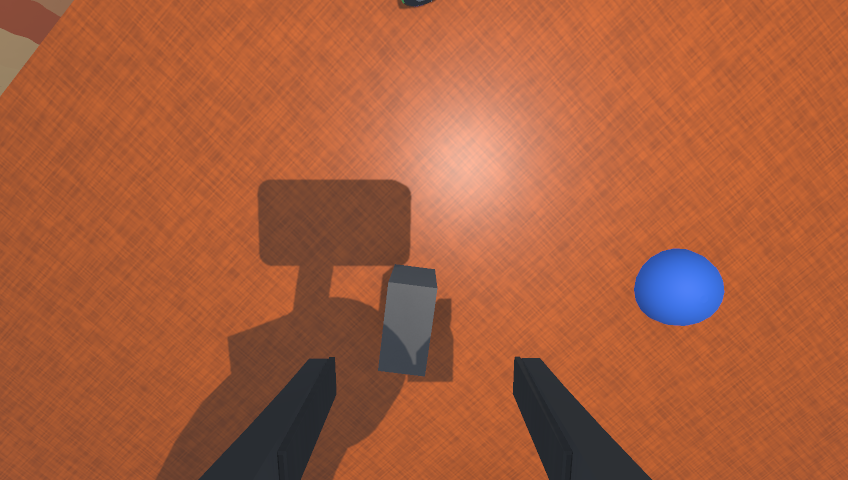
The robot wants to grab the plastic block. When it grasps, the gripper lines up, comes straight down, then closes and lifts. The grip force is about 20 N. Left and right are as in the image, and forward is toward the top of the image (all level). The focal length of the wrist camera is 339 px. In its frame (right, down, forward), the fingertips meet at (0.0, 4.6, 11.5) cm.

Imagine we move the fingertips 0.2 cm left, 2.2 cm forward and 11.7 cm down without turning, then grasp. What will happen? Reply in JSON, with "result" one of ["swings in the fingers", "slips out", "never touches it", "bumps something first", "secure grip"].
{"result": "never touches it"}

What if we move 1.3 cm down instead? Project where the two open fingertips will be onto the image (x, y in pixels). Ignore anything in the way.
(344, 356) and (504, 356)

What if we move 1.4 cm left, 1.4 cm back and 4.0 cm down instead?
(330, 353) and (460, 353)
